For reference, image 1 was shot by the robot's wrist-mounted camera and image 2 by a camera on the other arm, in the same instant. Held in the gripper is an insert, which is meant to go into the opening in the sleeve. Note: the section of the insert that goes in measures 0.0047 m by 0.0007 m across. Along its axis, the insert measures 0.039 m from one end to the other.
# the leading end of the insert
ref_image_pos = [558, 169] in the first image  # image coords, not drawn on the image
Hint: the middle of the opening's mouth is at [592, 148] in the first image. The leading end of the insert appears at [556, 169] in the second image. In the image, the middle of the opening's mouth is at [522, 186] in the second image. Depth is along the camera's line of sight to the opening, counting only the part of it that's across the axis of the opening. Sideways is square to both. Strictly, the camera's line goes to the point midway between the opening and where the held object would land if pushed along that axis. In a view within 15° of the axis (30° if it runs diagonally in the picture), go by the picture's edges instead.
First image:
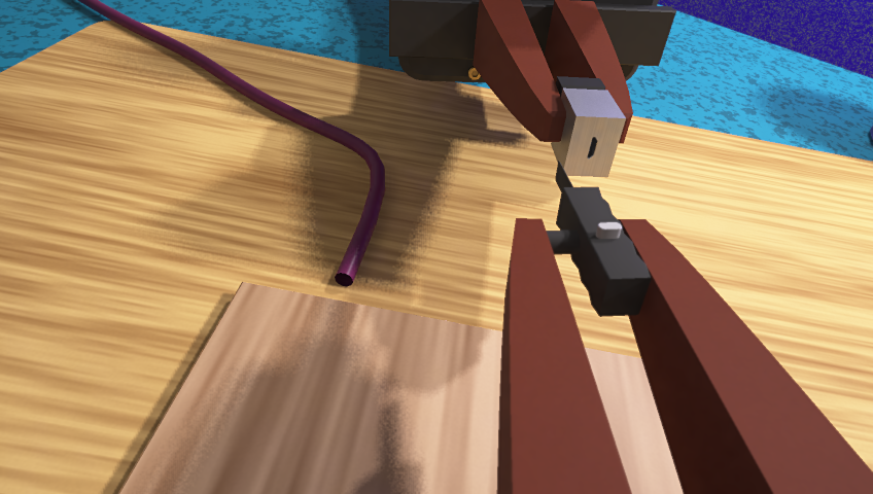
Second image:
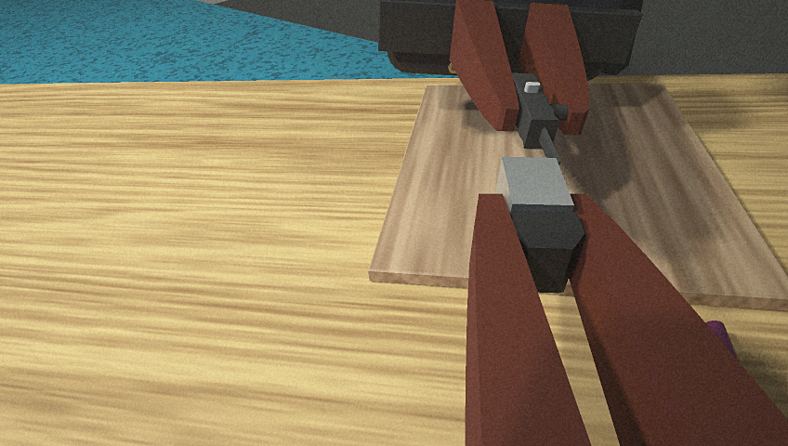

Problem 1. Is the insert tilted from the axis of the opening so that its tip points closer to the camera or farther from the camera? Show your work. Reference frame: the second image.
Tip at [556, 169]
30 mm back along its center line: [526, 102]
If it were straight, that would be at [533, 105]
The difference has a component of 5.6 px closer to the camera
At about 3.22 px/mm, that's 5.6 / 3.22 = 1.7 mm
Its back end leans asin(1.7 / 30) = 3° that way, so its tip points farther from the camera
So: Farther
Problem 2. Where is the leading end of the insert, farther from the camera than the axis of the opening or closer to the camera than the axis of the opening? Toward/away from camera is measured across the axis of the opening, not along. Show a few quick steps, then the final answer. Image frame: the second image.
The second image: tip at [556, 169], opening at [522, 186]
The first image: tip at [558, 169], opening at [592, 148]
Let g be the gap along the axis, d the offset away from the second image's camera, and s the offset to the right in the second image
s ≈ 7.9 mm
In the second image it looks 1.9 mm out along the axis: 0.63 g - 0.78 d + 0.05 s = 1.9
In the first image it looks 0.8 mm out along the axis: 0.55 g + 0.42 d - 0.72 s = 0.8
Solving: g = 8.2 mm, d = 4.7 mm
So: Farther
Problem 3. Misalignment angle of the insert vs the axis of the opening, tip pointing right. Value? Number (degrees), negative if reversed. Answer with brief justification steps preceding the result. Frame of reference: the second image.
Tip at [556, 169]
30 mm back along its center line: [526, 102]
If it were straight, that would be at [533, 105]
The difference has a component of 5.0 px left
At about 3.89 px/mm, that's 5.0 / 3.89 = 1.3 mm
Its back end leans asin(1.3 / 30) = 2° that way, so its tip points right
So: 2
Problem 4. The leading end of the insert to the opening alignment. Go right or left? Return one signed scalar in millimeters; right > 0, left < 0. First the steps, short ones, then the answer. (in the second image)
Tip at [556, 169], opening at [522, 186]
Gap along the axis ≈ 8.4 mm
Pushed straight in, it lands at [565, 191]
Its miss has a component of 39.5 px right
Scale that way ≈ 4.98 px/mm
Offset = 39.5 / 4.98 = 7.9 mm
So: -7.9
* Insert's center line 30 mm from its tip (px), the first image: [604, 259]
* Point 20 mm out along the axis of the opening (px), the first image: [617, 198]
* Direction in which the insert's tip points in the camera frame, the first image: [-0.07, -0.61, 0.79]
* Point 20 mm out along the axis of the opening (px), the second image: [509, 136]
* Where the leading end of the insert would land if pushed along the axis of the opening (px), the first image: [551, 150]
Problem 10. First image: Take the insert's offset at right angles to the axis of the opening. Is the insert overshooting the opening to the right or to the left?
left
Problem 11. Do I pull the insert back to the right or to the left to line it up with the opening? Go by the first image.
right
